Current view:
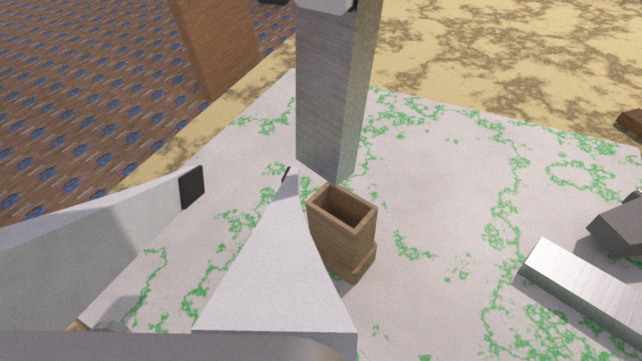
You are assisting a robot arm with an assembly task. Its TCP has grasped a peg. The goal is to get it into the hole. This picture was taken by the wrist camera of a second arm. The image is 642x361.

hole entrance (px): (341, 205)
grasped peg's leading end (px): (324, 165)
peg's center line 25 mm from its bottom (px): (328, 115)
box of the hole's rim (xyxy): [311, 184, 371, 228]
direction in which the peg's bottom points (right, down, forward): [-0.05, 0.71, 0.70]
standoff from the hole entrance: 31 mm
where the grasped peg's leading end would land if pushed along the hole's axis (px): (327, 210)

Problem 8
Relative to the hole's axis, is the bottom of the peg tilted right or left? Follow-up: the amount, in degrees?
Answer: 6 degrees left

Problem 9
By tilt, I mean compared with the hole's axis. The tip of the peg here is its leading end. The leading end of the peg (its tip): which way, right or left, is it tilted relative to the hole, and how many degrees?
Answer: Left, 6°

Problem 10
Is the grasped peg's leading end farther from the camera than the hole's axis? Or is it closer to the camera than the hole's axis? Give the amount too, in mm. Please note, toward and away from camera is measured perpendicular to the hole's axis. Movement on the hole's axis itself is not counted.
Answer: 3 mm closer

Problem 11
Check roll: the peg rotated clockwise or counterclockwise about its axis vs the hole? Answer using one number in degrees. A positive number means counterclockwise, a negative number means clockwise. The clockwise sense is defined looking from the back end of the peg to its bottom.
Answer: -4

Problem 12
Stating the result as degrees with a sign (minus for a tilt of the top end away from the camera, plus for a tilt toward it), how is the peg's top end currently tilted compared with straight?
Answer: -3°

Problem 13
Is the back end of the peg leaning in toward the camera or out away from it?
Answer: away

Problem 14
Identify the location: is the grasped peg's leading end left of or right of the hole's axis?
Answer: left

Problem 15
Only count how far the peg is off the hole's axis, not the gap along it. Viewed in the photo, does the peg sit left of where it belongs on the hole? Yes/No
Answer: Yes
